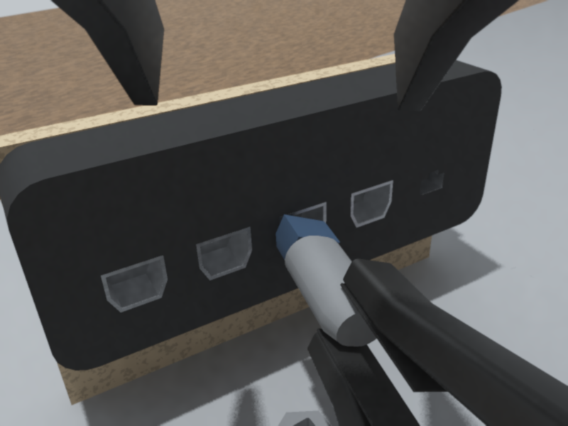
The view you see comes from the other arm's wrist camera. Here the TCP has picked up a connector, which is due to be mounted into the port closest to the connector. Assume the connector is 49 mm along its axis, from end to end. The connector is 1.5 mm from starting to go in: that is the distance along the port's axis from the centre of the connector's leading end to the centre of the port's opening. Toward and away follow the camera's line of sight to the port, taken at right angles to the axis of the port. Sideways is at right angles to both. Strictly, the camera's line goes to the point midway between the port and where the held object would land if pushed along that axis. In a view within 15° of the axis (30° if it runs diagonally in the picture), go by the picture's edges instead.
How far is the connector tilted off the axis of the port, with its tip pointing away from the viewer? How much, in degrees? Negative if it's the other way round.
3.7
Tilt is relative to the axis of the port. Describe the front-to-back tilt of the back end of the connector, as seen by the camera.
Leaning toward the camera
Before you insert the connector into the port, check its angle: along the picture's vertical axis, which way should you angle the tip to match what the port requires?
Down
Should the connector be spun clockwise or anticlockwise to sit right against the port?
anticlockwise
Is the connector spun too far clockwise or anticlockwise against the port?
clockwise
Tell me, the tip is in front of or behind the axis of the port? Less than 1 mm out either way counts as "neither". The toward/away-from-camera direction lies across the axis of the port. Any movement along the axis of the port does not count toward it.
In front
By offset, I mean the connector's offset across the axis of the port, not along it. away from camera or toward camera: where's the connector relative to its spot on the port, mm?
toward camera, 2.1 mm
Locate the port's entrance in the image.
[303, 228]
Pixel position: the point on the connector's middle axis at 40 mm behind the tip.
[347, 307]
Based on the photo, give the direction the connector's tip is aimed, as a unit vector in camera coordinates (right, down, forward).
[-0.35, -0.51, 0.78]
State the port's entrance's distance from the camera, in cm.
19.5 cm
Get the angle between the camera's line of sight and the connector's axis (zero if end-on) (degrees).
41.1°
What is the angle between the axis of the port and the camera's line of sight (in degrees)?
44.1°
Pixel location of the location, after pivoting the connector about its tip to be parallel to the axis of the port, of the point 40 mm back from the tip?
[366, 296]
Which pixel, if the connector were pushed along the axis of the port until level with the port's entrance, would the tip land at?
[295, 231]
